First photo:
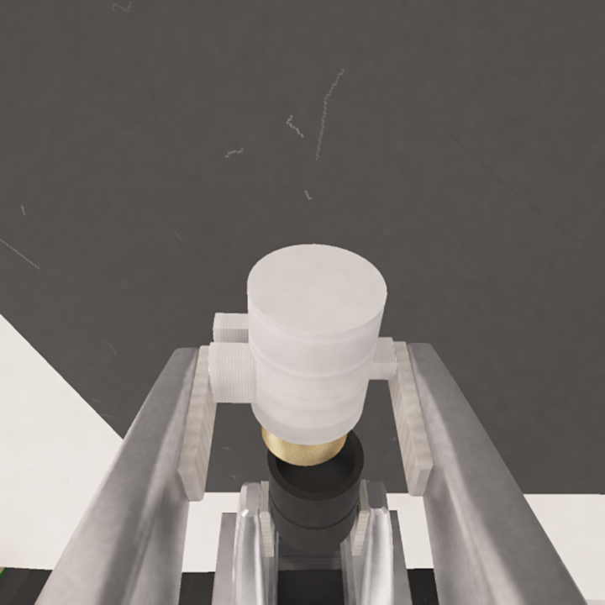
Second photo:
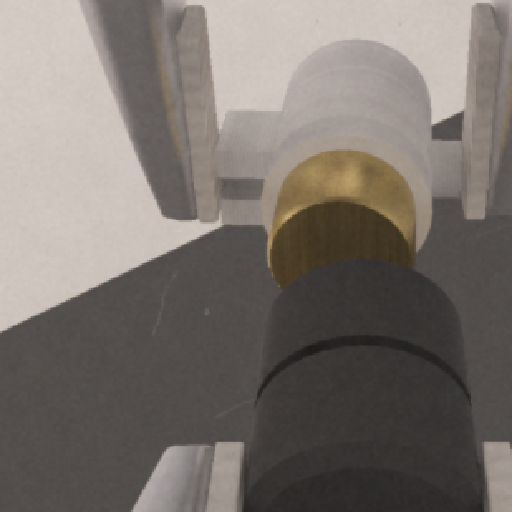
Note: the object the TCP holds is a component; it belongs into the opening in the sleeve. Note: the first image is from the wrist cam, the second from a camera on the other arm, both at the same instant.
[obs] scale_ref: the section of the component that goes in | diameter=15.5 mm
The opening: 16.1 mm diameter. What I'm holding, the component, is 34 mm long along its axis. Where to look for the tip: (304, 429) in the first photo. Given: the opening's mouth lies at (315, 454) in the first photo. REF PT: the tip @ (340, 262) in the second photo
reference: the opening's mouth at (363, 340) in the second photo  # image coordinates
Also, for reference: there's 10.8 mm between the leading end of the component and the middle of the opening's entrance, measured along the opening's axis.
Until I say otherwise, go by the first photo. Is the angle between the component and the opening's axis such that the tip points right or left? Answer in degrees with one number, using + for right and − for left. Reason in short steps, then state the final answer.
Tip at (304, 429)
30 mm back along its center line: (315, 305)
If it were straight, that would be at (305, 305)
The difference has a component of 10.2 px right
At about 7.04 px/mm, that's 10.2 / 7.04 = 1.4 mm
Its rear end leans asin(1.4 / 30) = 3° that way, so its tip points left
So: -3
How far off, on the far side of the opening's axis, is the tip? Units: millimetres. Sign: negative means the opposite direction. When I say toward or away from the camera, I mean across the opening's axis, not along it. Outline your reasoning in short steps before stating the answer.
The first photo: tip at (304, 429), opening at (315, 454)
The second photo: tip at (340, 262), opening at (363, 340)
Let g be the gap along the axis, d the offset away from the first photo's camera, and s the offset to the right in the first photo
s ≈ -2.3 mm
In the first photo it looks 4.3 mm out along the axis: 0.53 g + 0.85 d + 0.02 s = 4.3
In the second photo it looks 8.1 mm out along the axis: 0.64 g - 0.76 d + 0.03 s = 8.1
Solving: g = 10.8 mm, d = -1.6 mm
So: -1.6
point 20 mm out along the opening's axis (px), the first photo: (317, 390)
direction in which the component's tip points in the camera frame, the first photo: [-0.05, 0.75, 0.66]
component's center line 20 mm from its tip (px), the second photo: (351, 164)
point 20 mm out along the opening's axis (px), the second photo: (363, 225)
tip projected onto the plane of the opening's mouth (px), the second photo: (338, 328)
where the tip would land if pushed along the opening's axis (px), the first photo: (303, 461)
